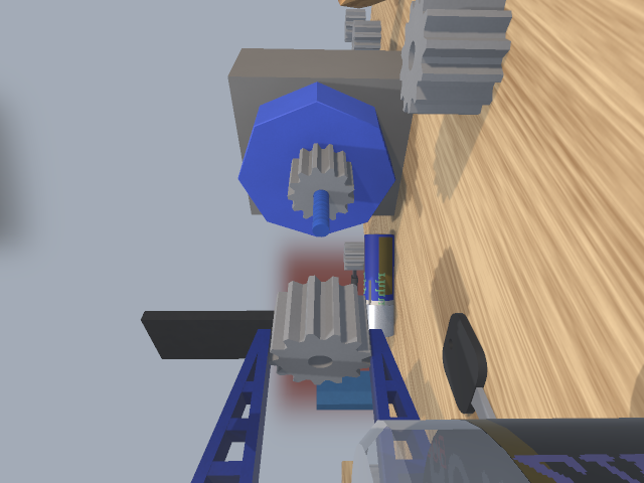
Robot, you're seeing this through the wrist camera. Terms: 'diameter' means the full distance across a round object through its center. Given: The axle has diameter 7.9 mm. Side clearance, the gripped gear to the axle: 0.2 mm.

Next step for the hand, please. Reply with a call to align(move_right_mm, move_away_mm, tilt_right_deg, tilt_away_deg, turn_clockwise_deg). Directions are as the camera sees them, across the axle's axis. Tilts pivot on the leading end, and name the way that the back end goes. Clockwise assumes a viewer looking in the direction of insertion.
align(0.0, -0.1, 0, 0, 0)
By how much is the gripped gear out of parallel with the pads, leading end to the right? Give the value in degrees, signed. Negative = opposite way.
0.3
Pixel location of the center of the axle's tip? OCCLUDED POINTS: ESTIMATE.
(321, 230)
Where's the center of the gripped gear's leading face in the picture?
(320, 305)
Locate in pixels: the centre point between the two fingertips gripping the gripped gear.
(320, 336)
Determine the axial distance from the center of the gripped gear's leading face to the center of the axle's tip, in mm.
41.4 mm
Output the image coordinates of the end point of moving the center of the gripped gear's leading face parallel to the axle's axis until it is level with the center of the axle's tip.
(321, 230)
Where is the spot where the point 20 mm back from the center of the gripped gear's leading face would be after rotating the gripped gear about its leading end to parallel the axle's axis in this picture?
(320, 353)
